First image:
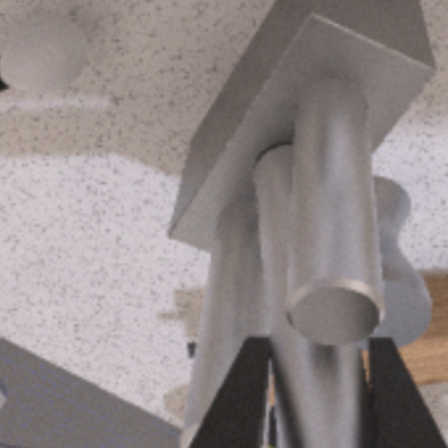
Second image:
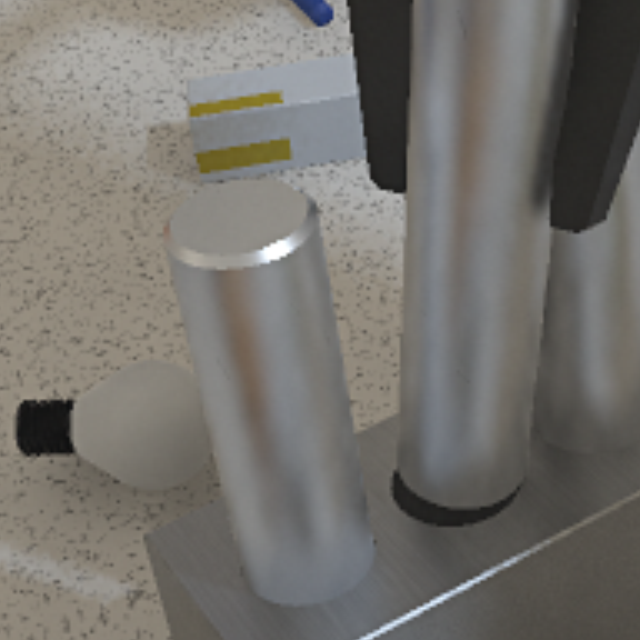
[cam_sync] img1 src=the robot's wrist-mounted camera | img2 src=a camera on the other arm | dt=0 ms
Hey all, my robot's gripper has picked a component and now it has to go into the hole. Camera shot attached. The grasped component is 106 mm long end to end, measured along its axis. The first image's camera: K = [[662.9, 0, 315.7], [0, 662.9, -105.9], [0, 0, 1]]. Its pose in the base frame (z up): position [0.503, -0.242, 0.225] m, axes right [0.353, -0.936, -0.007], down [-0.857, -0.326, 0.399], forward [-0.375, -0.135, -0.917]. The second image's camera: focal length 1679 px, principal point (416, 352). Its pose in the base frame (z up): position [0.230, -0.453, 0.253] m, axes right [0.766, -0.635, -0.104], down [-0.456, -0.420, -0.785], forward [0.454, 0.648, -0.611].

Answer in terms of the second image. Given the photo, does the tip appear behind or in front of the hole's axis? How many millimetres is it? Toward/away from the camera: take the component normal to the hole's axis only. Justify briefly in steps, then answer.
The second image: tip at (461, 465), hole at (455, 480)
The first image: tip at (288, 167), hole at (288, 168)
Let g be the gap along the axis, d the offset away from the second image's camera, and s the offset to the right in the second image
s ≈ 1.1 mm
In the second image it looks 2.4 mm out along the axis: 0.74 g + 0.67 d = 2.4
In the first image it looks -0.2 mm out along the axis: 0.72 g - 0.56 d - 0.41 s = -0.2
Solving: g = 1.7 mm, d = 1.7 mm
Answer: Behind, 1.7 mm
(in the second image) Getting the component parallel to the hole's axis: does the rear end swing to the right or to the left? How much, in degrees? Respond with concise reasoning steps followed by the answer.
Tip at (461, 465)
50 mm back along its center line: (478, 223)
If it were straight, that would be at (430, 207)
The difference has a component of 45.7 px to the right
At about 7.0 px/mm, that's 45.7 / 7.0 = 6.5 mm
Its rear end leans asin(6.5 / 50) = 7° that way, so its tip points to the left
Answer: Left, 7°
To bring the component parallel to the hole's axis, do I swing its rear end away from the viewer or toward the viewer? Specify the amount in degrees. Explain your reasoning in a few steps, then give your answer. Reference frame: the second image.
If it were straight, the component would be seen about 48° from end-on
It's seen about 43° from end-on
Its rear end leans 48 - 43 = 5° toward the viewer, so its tip points away from the viewer
Answer: Away, 5°
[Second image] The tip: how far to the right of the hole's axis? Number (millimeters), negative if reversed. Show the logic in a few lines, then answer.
Tip at (461, 465), hole at (455, 480)
Gap along the axis ≈ 1.6 mm
Pushed straight in, it lands at (461, 473)
Its miss has a component of 6.8 px to the right
Scale that way ≈ 6.16 px/mm
Offset = 6.8 / 6.16 = 1.1 mm
Answer: 1.1
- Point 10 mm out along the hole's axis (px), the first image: (286, 194)
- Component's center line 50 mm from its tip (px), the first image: (312, 328)
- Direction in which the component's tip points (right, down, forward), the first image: [-0.15, -0.40, 0.90]
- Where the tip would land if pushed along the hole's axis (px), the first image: (288, 163)
